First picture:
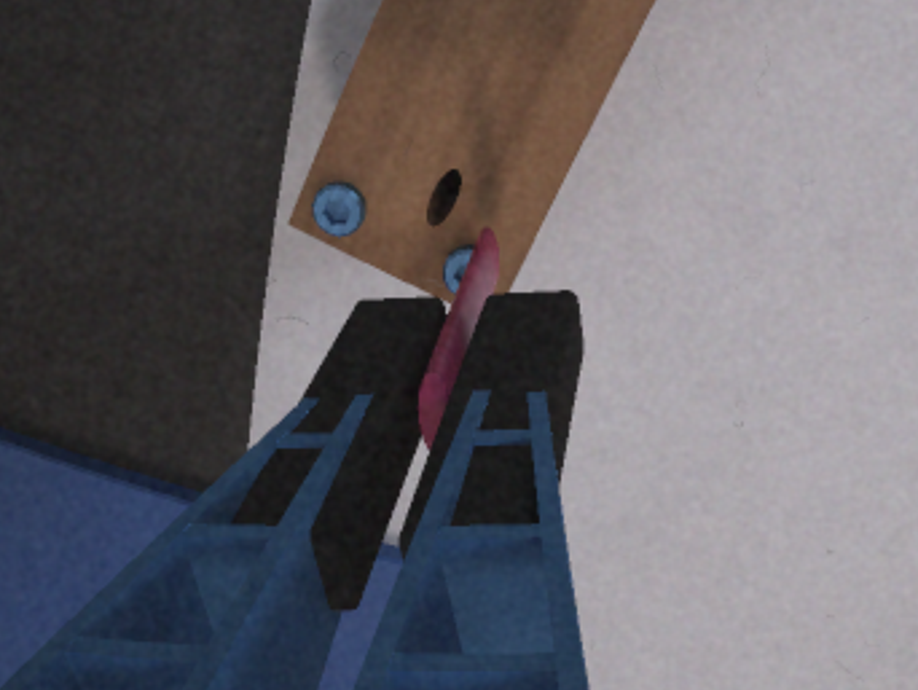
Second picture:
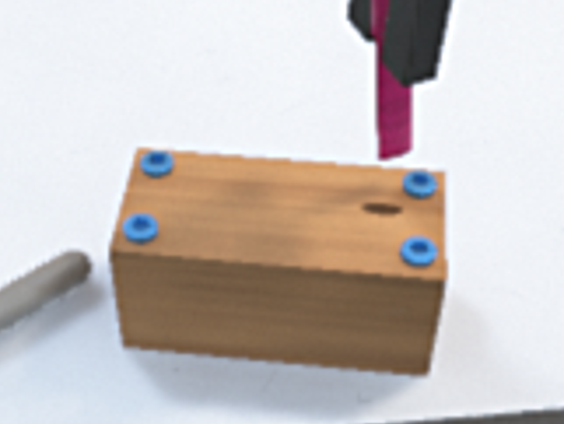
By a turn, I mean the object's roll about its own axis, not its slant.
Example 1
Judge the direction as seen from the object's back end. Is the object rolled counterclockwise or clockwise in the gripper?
clockwise
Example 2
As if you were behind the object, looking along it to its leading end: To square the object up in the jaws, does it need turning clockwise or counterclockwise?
counterclockwise
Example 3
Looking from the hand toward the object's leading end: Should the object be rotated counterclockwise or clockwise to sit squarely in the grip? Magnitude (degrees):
counterclockwise, 4 degrees
